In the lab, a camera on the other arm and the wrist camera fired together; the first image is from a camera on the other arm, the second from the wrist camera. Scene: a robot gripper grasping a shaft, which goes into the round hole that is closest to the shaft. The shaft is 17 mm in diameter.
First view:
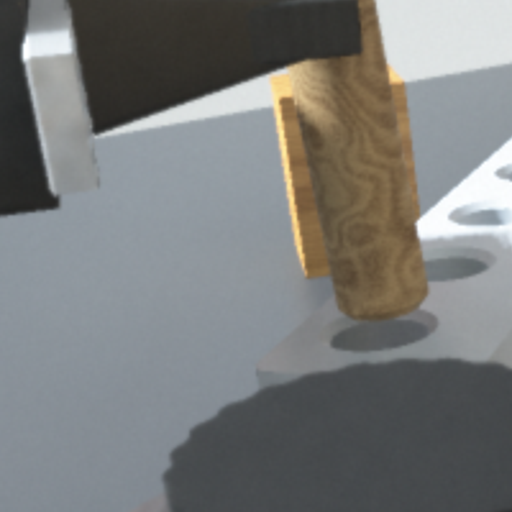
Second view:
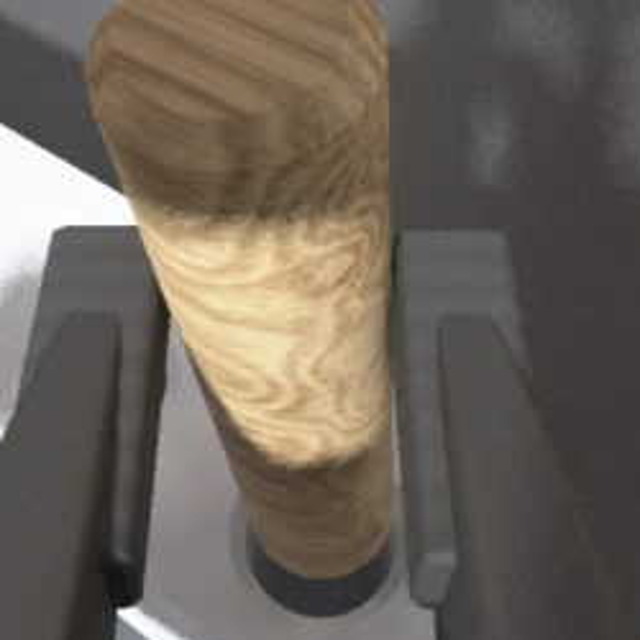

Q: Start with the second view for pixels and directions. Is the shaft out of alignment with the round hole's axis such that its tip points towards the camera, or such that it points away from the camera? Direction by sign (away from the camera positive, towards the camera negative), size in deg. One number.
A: 3

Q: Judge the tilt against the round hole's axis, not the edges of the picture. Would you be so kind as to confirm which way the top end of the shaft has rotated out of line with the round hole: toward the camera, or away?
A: Toward

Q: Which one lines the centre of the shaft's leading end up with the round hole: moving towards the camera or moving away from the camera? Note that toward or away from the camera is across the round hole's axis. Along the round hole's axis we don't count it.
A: Towards

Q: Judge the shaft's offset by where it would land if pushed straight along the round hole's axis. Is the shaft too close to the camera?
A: No.

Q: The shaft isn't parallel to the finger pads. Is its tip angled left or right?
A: Right

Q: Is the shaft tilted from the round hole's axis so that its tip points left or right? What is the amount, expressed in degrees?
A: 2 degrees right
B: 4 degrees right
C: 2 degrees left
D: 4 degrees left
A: B

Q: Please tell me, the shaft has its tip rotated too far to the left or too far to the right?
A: Too far to the right.
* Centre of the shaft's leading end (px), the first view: [385, 309]
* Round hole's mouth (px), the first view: [379, 328]
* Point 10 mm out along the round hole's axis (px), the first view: [372, 277]
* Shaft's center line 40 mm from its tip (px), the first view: [342, 92]
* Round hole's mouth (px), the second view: [320, 530]
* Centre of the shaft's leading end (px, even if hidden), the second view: [323, 506]
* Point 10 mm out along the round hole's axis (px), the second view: [321, 499]
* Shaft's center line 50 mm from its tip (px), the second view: [285, 310]
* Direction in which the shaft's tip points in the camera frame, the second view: [0.07, 0.63, 0.77]
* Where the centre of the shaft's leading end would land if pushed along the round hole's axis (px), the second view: [322, 517]
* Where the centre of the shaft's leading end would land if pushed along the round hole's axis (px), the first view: [387, 327]

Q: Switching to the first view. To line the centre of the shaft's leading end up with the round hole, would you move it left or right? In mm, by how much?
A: Left, 1.6 mm

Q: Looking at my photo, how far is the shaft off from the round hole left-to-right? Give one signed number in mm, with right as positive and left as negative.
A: +1.6 mm

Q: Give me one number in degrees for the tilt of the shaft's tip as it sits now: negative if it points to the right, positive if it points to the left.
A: -3°

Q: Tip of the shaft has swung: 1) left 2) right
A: 2
